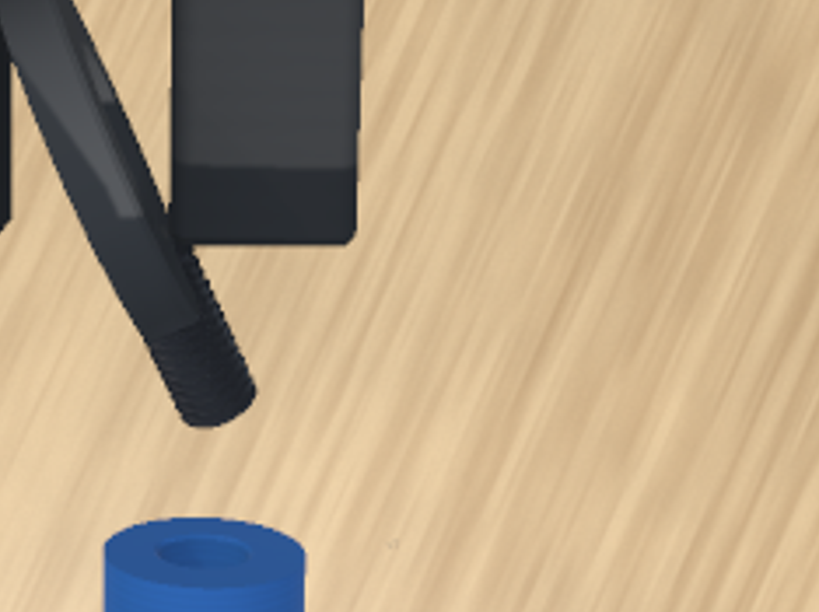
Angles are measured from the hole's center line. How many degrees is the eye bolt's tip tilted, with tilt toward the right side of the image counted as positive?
22°

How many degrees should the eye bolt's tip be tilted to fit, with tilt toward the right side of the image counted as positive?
-22°

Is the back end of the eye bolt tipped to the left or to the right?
left

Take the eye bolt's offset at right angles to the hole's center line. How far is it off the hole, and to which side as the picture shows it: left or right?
0.8 mm to the right

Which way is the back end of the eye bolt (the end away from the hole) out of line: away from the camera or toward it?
Toward it

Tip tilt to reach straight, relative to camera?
19° toward the camera.

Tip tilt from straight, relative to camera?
19° away from the camera.

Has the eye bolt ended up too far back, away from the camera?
Yes

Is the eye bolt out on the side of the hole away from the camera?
Yes
